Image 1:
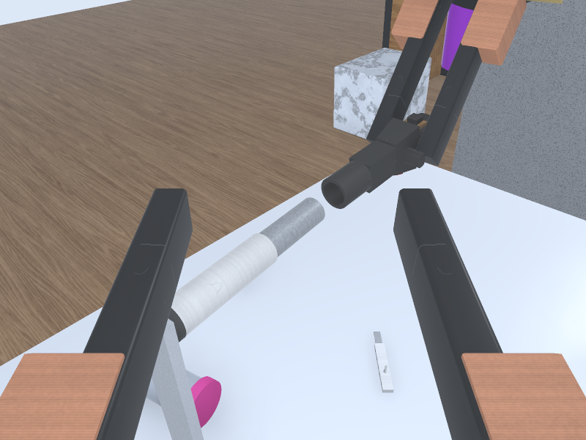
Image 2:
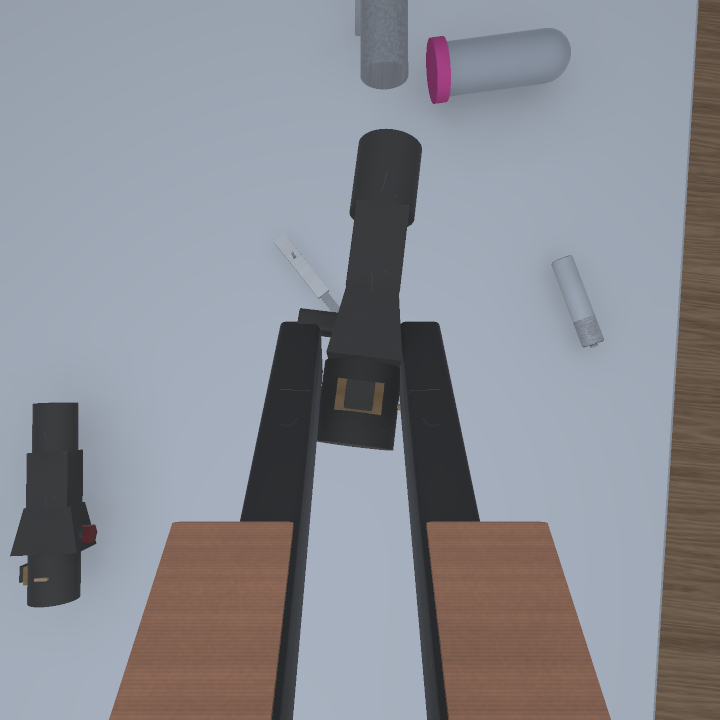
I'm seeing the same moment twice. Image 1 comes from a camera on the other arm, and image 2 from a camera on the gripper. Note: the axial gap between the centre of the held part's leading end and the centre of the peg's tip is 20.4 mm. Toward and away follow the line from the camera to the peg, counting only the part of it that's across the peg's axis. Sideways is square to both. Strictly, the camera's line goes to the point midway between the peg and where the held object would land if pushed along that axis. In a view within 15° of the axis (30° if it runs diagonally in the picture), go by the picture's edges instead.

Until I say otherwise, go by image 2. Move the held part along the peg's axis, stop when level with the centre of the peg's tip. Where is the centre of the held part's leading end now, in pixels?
(389, 79)
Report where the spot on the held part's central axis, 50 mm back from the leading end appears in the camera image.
(370, 312)
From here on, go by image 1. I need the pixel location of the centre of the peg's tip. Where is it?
(313, 209)
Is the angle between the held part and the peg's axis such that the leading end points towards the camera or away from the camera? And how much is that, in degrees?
Away, 8.4°
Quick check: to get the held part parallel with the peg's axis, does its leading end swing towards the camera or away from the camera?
Towards
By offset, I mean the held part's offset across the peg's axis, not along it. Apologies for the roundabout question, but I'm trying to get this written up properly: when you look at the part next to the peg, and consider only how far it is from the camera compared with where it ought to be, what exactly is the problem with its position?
It's too far from the camera
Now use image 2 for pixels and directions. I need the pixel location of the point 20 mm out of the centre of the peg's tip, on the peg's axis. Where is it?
(384, 142)
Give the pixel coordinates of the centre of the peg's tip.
(384, 76)
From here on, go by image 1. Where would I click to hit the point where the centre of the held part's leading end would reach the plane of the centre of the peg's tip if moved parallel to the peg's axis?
(310, 211)
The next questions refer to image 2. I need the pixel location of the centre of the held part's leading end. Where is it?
(390, 146)
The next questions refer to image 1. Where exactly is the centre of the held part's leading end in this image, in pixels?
(333, 194)
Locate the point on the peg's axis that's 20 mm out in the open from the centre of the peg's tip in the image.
(336, 192)
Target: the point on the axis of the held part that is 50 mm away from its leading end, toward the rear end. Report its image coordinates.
(389, 153)
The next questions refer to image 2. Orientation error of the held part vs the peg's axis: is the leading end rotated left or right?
Right
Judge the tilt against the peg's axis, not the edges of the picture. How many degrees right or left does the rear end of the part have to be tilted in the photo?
6.7° right.
